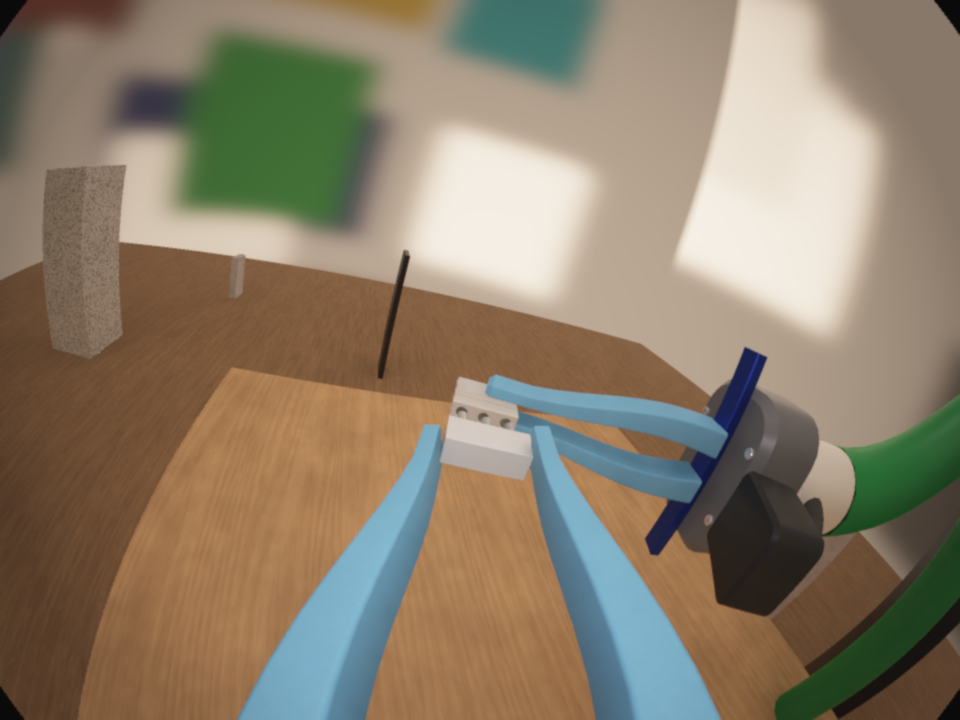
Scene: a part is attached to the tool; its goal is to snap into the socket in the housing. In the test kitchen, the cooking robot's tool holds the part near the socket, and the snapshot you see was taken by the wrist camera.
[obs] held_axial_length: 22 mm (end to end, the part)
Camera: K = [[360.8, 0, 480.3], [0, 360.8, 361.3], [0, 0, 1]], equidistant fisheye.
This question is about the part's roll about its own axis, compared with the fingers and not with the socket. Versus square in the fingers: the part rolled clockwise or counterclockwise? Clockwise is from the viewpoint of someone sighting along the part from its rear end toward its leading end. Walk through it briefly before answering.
Across its leading end, its midline runs from (458, 414) to (513, 427)
Square in the fingers, that would run from (457, 420) to (514, 421)
So it's rolled about 15° clockwise
So: clockwise
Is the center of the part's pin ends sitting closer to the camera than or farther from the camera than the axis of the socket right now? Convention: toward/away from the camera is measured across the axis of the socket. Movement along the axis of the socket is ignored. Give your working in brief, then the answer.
Leading end at (485, 421), socket at (483, 418)
Gap along the axis ≈ 7.3 mm
Pushed straight in, it lands at (486, 411)
Its miss has a component of 7.1 px closer to the camera
Scale that way ≈ 2.58 px/mm
Offset = 7.1 / 2.58 = 2.8 mm
So: closer
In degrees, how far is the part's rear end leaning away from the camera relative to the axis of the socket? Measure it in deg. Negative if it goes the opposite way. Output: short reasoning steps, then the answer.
If it were straight, the part would be seen about 27° from end-on
It's seen about 29° from end-on
Its rear end leans 29 - 27 = 2° farther from the camera, so its leading end points closer to the camera
So: 2
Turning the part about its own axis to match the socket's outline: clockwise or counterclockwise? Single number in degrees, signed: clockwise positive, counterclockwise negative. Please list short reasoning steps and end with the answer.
Across its leading end, its midline runs from (458, 414) to (513, 427)
Matched to the socket, that would run from (458, 414) to (513, 427)
So it's rolled about 0°
So: 0
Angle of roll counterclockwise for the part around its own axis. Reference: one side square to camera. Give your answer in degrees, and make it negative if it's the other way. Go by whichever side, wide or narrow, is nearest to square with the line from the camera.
-17
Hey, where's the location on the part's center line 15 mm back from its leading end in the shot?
(486, 446)
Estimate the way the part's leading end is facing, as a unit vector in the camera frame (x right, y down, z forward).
[0.01, -0.34, 0.94]
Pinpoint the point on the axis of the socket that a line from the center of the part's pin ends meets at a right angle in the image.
(483, 428)
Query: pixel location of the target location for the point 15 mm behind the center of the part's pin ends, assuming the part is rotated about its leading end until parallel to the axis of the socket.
(485, 444)
